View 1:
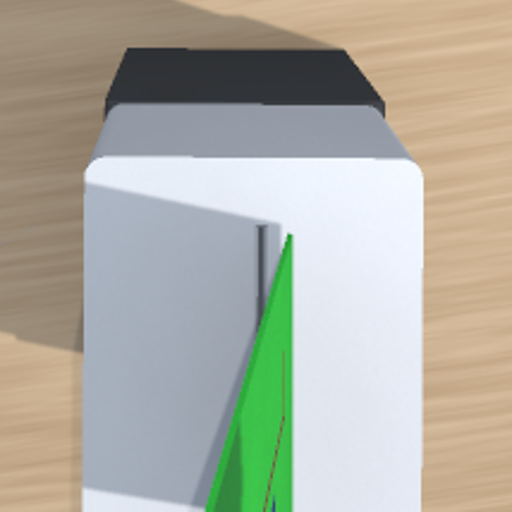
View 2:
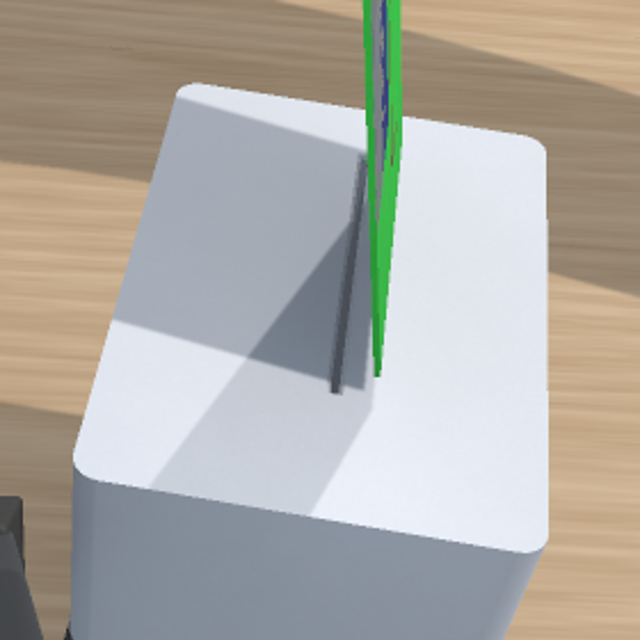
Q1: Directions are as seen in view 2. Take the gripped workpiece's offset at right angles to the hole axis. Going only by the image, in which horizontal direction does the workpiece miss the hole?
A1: Rightward
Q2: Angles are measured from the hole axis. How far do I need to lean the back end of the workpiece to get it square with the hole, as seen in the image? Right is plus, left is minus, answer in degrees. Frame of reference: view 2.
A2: 12°
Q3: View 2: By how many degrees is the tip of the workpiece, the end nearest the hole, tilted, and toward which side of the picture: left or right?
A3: 12° to the right
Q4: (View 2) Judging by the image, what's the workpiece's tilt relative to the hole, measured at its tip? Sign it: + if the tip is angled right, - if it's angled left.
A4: 12°
